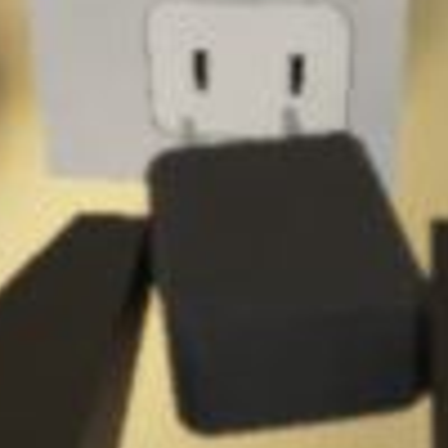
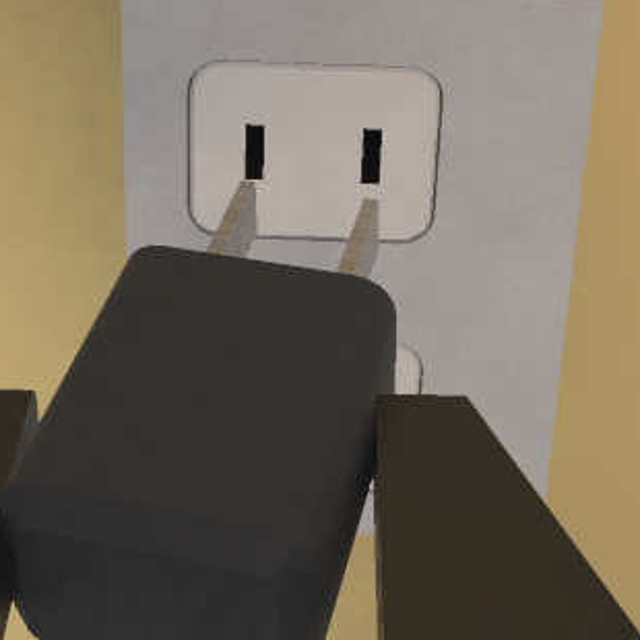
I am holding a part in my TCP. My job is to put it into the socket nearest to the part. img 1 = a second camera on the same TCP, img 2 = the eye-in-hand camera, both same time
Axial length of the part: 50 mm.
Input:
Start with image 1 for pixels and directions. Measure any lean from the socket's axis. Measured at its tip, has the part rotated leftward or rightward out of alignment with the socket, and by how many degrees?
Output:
Leftward, 11.8°
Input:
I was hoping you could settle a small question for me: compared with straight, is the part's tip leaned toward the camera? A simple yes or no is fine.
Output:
No
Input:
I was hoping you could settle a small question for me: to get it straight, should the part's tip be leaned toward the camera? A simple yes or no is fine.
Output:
Yes
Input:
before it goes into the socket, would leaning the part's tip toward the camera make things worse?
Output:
no
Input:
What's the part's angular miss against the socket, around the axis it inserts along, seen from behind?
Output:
1.8 degrees counterclockwise
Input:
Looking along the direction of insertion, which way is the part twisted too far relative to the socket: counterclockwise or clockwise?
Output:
counterclockwise
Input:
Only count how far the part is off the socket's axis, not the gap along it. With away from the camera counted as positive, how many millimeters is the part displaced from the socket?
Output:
0.6 mm
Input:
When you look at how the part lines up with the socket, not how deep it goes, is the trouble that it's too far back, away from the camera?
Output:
Yes
